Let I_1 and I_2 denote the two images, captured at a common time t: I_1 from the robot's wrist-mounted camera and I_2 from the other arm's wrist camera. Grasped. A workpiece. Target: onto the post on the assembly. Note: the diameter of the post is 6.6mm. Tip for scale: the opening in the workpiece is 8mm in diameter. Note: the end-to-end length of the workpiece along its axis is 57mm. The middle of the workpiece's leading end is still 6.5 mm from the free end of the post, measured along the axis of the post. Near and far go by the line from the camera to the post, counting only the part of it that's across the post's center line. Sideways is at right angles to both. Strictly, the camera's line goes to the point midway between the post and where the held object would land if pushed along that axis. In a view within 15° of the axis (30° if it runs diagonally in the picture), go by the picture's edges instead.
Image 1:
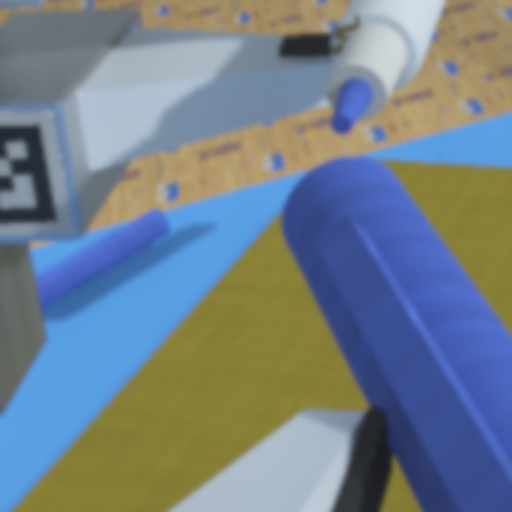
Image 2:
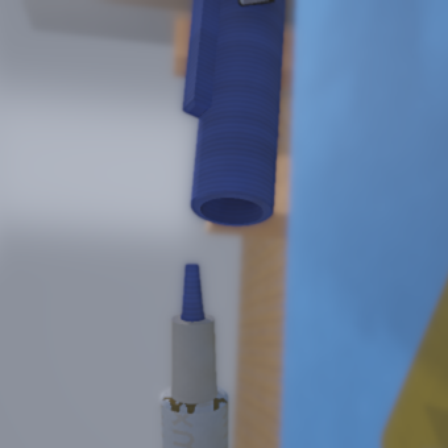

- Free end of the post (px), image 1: (341, 124)
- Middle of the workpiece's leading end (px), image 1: (341, 209)
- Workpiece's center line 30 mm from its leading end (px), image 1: (481, 438)
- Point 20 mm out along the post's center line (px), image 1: (286, 238)
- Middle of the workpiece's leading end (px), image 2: (231, 211)
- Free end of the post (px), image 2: (192, 264)
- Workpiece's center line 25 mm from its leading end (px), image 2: (244, 40)
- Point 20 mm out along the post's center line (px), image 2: (189, 94)
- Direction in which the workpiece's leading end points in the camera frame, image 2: [-0.08, 0.98, -0.20]
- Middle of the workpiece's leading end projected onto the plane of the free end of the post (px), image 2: (231, 262)
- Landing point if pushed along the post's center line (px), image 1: (355, 175)

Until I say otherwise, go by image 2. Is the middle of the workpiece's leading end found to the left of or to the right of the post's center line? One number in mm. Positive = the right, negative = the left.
+5.1

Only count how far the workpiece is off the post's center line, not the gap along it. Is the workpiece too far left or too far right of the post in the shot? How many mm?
Right, 5.1 mm

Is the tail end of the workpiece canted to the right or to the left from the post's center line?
Right

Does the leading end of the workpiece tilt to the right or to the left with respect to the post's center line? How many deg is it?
Left, 5°

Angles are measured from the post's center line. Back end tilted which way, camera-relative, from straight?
Away from the camera.

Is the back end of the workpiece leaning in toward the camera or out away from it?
away

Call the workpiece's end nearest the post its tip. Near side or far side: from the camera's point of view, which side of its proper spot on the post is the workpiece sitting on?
Far side

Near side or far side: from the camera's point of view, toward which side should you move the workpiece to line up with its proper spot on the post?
Near side
